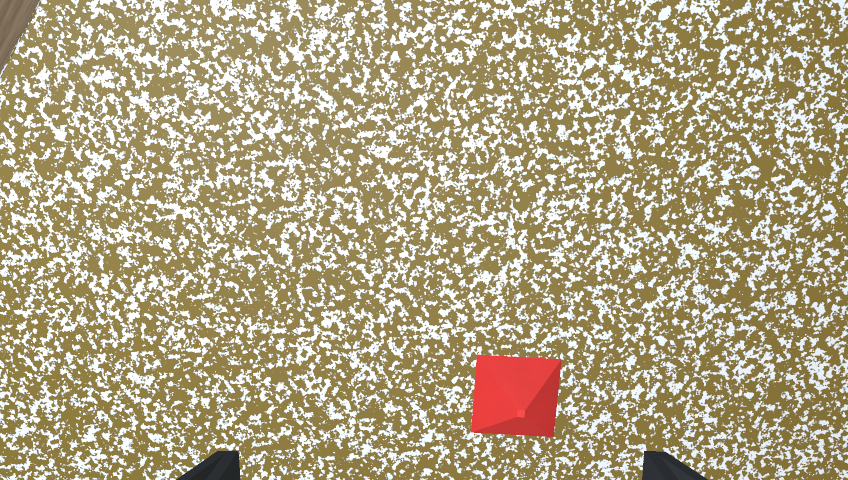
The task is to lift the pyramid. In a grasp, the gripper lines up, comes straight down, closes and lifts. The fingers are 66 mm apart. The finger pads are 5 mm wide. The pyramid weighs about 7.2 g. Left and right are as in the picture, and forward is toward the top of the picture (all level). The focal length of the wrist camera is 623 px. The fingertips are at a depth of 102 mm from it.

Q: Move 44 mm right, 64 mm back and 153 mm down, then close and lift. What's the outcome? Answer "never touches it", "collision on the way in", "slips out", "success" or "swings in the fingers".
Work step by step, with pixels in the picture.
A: Open fingertips: [460, 402] and [616, 402]
Their height above the table: 10 mm
Way in: clear.
The fingers overlap it by 6 mm from their tips.
They meet a corner or a slope.
That's too steep for friction to hold.
Answer: slips out

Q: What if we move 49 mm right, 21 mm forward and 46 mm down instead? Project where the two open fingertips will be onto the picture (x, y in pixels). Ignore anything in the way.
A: [507, 272] and [796, 272]

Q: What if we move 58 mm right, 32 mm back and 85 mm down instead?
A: [518, 409] and [734, 409]

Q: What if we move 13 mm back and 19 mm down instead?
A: [271, 473] and [606, 473]

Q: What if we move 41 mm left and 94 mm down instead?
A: [199, 297] and [410, 297]

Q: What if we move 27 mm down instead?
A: [279, 392] and [598, 392]

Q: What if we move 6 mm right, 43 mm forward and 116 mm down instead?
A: [354, 154] and [552, 153]

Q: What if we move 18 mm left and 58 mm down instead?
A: [238, 338] and [495, 338]
